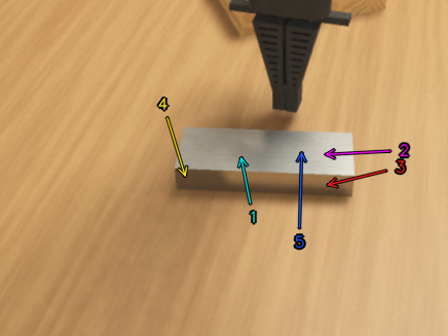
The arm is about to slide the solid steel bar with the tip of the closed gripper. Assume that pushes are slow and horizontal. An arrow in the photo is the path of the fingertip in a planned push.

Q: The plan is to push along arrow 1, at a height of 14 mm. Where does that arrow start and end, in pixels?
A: From (250, 203) to (241, 158)

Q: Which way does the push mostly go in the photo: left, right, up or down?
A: up

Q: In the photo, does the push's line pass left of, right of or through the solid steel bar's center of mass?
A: Left of it

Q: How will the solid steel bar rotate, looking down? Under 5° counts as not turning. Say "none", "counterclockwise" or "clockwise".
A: clockwise
